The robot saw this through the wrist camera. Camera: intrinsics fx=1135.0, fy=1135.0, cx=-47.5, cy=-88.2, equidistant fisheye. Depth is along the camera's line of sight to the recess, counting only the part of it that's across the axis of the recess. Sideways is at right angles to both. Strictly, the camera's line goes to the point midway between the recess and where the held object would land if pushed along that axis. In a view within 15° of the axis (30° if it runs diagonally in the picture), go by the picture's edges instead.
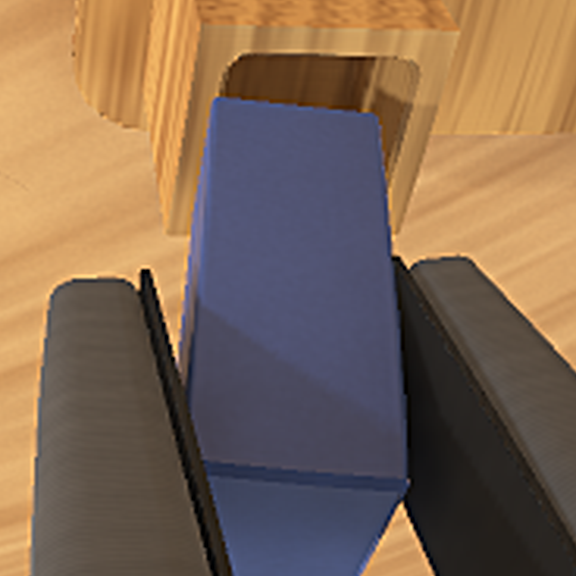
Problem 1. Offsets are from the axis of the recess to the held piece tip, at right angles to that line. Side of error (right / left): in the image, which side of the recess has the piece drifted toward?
Left
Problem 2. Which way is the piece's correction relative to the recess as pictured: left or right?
Right
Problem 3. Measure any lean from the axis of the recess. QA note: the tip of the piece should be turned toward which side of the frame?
Left
